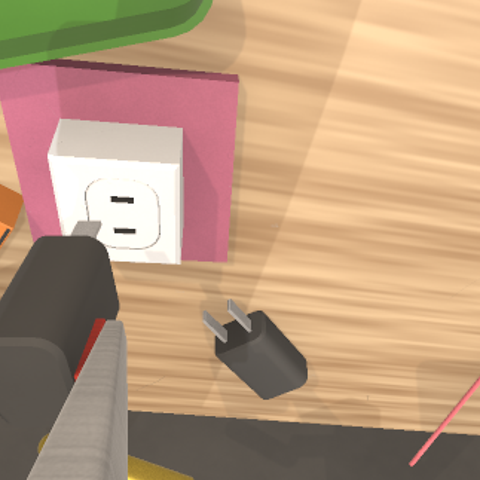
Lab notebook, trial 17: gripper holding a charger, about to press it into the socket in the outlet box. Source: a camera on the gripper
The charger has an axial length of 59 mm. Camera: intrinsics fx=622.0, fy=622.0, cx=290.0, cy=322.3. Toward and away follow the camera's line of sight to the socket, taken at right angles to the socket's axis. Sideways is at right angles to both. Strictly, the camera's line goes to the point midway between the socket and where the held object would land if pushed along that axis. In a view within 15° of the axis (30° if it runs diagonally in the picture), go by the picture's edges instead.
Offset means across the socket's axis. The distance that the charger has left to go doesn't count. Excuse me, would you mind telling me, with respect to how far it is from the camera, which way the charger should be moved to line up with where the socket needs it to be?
Farther from the camera

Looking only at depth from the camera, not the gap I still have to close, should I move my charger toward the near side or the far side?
Toward the far side.

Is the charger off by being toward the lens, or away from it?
Toward the lens, 8.9 mm.

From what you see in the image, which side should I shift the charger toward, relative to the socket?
The right

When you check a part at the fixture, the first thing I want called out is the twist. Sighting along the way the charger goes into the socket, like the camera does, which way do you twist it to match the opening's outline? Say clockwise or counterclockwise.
clockwise

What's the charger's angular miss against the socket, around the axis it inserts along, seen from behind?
7 degrees counterclockwise

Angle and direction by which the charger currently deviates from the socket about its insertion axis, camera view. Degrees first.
7° counterclockwise

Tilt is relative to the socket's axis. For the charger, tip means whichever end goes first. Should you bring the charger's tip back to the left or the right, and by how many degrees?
The left, 6°

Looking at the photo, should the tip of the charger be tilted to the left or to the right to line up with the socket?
To the left.

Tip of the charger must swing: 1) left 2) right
1

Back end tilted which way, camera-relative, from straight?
Toward the camera.

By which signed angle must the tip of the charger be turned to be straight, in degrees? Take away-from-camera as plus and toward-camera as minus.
-7°
